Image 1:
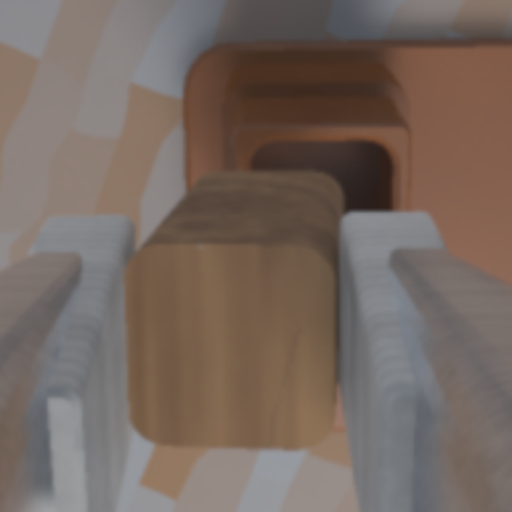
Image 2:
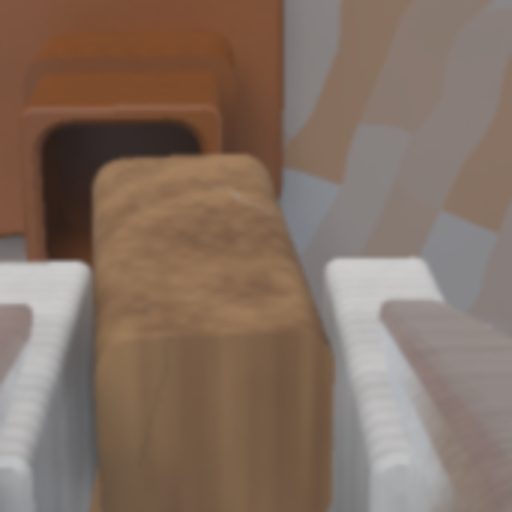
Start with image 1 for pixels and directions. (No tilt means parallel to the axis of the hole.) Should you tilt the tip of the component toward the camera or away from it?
toward
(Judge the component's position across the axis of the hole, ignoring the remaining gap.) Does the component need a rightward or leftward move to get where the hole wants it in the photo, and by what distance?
Rightward, 7.0 mm
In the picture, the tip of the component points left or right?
right
